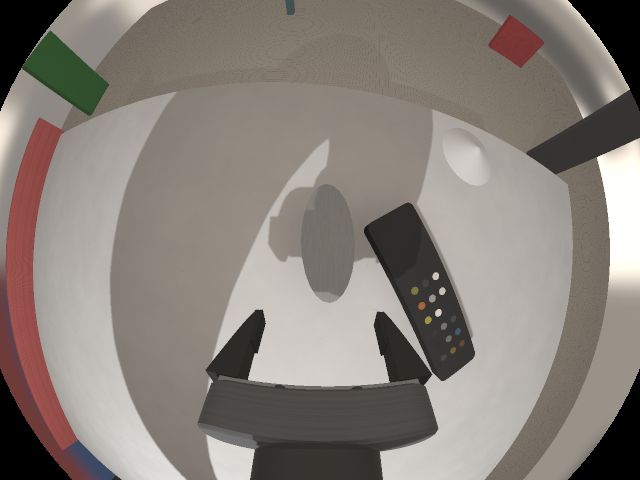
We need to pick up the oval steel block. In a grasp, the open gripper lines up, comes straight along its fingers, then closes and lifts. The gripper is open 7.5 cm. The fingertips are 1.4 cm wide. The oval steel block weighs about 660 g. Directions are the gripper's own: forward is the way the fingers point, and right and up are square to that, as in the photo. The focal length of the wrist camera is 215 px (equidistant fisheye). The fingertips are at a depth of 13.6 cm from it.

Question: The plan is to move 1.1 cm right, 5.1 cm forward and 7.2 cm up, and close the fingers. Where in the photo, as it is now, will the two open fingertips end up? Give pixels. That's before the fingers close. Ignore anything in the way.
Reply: (285, 192) and (386, 195)

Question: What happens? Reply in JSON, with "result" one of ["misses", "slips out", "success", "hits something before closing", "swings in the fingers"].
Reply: {"result": "misses"}
